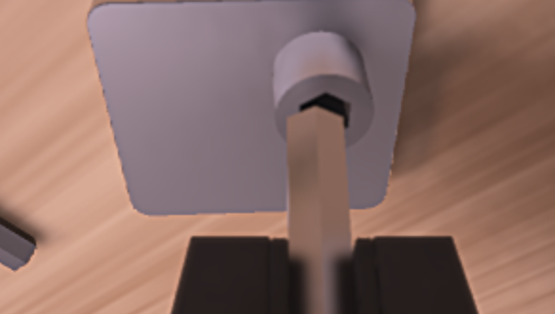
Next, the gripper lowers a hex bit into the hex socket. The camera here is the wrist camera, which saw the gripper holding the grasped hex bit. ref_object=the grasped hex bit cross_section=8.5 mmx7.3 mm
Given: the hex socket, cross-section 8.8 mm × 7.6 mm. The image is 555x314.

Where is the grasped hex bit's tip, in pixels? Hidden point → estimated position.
(314, 125)

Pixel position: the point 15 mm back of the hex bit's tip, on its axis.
(317, 219)

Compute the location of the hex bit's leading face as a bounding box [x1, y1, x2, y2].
[290, 107, 338, 141]

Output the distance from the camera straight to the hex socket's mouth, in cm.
9.7 cm

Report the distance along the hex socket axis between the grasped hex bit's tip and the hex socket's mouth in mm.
8.5 mm

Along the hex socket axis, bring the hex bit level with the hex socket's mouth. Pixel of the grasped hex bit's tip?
(309, 88)

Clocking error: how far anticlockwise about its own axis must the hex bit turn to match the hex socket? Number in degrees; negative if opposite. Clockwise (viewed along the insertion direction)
0

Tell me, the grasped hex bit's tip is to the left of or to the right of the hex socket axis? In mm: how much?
left, 1.6 mm

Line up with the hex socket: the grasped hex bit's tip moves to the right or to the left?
right

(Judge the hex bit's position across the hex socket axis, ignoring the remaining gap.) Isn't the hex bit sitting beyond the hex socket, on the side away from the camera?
No

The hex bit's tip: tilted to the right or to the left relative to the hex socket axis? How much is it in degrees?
right, 4°

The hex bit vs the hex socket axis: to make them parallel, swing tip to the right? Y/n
no

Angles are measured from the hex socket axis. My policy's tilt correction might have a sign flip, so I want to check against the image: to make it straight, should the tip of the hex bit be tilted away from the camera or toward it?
The tip should be tilted away from the camera.
